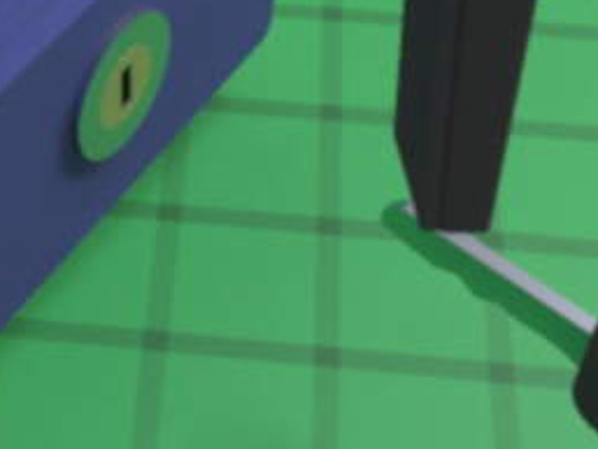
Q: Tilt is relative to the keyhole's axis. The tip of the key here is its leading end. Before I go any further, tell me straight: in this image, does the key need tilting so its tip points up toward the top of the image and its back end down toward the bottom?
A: No
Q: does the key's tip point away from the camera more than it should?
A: yes
